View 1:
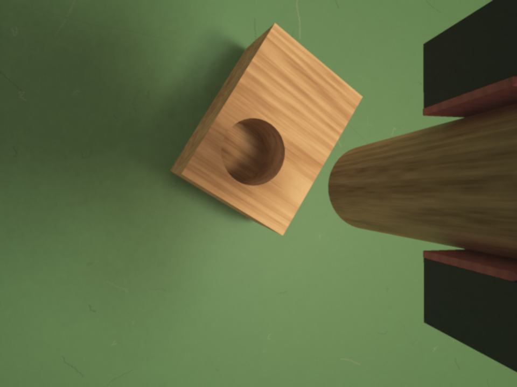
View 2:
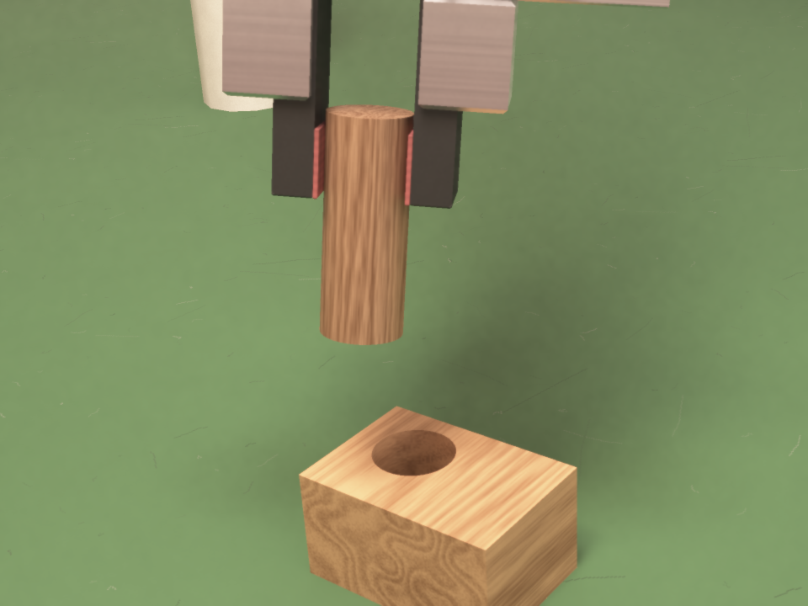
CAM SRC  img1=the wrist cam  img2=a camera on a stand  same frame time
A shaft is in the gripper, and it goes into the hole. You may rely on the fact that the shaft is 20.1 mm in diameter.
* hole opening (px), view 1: x=254, y=152
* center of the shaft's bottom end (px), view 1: x=367, y=187
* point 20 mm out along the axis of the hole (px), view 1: x=276, y=151
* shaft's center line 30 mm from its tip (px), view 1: x=455, y=184
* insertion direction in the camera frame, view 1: [-0.34, -0.09, 0.94]
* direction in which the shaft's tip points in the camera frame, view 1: [-0.19, 0.00, 0.98]
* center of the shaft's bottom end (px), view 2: x=361, y=330
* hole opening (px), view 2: x=413, y=452
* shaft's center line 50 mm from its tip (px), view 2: x=369, y=124
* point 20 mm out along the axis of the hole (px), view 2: x=409, y=386
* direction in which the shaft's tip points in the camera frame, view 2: [-0.05, 0.95, 0.30]
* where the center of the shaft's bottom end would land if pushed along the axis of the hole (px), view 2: x=374, y=482
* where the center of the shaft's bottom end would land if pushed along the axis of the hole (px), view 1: x=291, y=178
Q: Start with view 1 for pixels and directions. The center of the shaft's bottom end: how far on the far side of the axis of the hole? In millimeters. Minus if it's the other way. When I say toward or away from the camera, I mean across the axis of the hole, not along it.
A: 14
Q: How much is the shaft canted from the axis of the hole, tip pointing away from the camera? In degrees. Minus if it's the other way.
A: 9
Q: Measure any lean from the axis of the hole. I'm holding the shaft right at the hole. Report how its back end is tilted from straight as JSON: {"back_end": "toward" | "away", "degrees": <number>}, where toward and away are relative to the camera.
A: {"back_end": "toward", "degrees": 9}
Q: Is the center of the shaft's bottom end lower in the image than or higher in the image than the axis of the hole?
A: lower
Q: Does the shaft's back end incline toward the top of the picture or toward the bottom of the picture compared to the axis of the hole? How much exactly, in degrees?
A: up, 5°
